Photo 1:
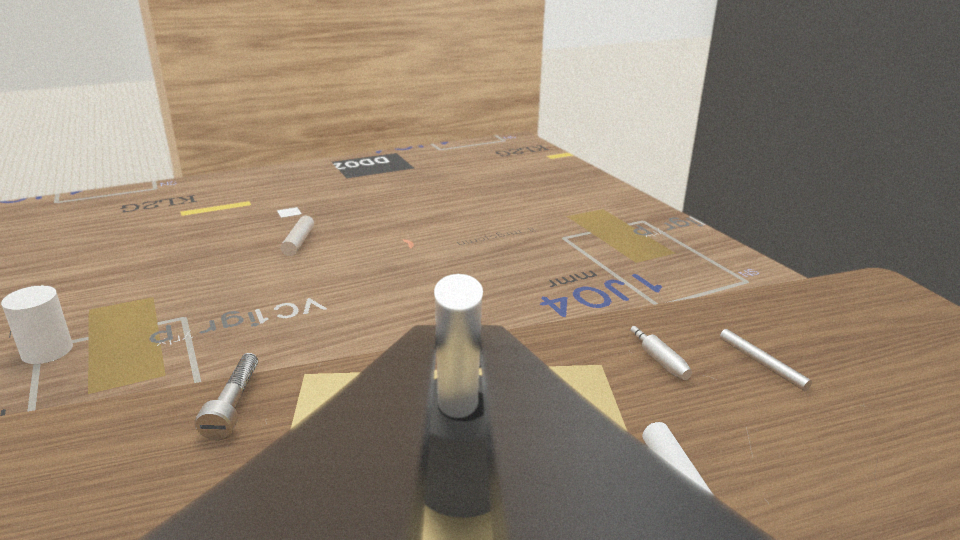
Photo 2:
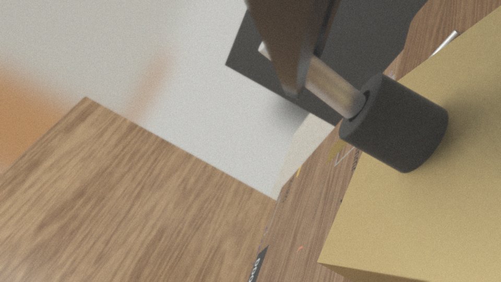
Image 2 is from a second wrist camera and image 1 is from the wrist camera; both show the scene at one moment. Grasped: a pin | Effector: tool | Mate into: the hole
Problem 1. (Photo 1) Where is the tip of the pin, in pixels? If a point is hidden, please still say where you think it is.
[457, 400]
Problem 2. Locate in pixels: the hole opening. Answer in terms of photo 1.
[463, 404]
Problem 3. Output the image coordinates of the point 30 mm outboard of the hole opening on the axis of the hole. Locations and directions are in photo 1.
[463, 303]
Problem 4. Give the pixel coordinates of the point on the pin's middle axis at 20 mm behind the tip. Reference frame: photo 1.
[458, 350]
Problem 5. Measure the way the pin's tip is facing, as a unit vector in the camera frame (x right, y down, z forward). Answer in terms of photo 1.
[-0.03, 0.72, 0.69]
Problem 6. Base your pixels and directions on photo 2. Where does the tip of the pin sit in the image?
[354, 106]
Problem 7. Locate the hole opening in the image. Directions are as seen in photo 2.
[359, 105]
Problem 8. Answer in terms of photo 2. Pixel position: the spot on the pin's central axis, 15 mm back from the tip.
[323, 82]
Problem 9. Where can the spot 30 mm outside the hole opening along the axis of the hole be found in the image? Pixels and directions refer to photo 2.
[286, 65]
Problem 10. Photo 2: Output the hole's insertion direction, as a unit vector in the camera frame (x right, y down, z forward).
[0.87, 0.48, 0.04]
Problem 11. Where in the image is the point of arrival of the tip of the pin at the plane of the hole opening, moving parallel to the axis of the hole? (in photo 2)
[358, 108]
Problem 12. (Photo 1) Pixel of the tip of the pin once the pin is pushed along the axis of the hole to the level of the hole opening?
[457, 405]
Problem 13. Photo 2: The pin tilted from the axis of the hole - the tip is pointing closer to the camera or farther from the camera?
farther
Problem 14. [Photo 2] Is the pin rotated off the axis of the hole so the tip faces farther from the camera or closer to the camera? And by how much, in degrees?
14° farther
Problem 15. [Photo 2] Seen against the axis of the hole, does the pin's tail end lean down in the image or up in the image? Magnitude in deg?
8° up
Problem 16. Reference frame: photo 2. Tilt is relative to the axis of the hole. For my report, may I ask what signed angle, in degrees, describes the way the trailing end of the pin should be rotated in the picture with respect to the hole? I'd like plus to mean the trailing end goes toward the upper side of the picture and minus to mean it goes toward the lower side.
-8°
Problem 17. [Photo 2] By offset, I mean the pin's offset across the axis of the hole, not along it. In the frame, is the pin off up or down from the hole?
down
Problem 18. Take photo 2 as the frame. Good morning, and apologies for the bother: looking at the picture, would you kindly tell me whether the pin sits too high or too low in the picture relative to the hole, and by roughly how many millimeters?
Too low, by 1.0 mm
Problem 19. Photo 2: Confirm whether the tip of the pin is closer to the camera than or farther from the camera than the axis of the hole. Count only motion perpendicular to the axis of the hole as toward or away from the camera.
closer
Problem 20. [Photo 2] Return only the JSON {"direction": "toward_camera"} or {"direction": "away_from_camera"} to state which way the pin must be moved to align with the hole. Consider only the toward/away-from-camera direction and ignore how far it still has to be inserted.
{"direction": "away_from_camera"}
